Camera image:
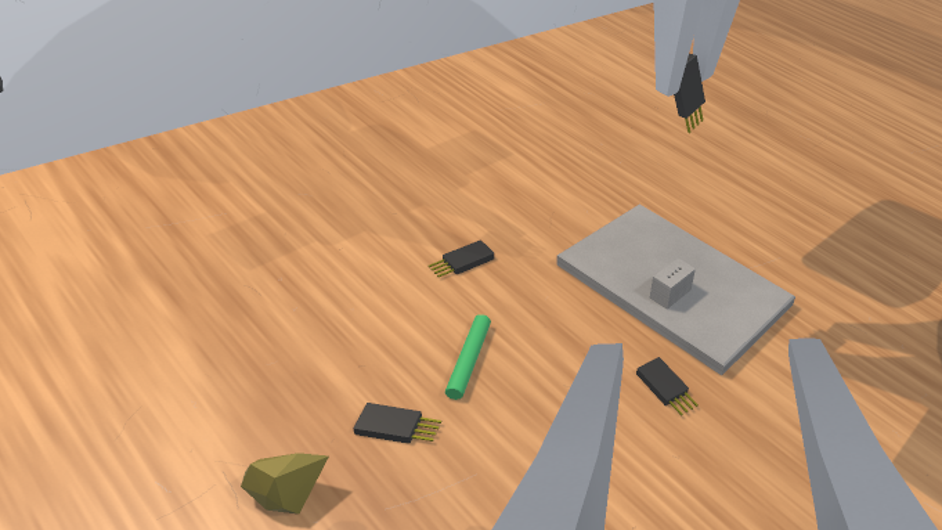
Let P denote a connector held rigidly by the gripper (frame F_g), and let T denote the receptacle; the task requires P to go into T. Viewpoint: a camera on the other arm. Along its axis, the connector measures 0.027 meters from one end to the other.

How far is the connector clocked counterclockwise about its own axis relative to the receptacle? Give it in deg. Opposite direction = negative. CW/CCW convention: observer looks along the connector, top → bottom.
-1
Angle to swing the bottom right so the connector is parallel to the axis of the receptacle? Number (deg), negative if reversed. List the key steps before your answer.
Bottom at (695, 126)
20 mm back along its center line: (686, 78)
If it were straight, that would be at (705, 76)
The difference has a component of 18.2 px left
At about 2.92 px/mm, that's 18.2 / 2.92 = 6.2 mm
Its top leans asin(6.2 / 20) = 18° that way, so its bottom points right
So: -18
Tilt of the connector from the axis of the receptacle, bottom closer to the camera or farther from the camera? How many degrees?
7 degrees farther
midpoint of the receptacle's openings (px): (674, 272)
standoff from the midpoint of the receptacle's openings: 72.0 mm
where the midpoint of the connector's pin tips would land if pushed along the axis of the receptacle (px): (668, 275)
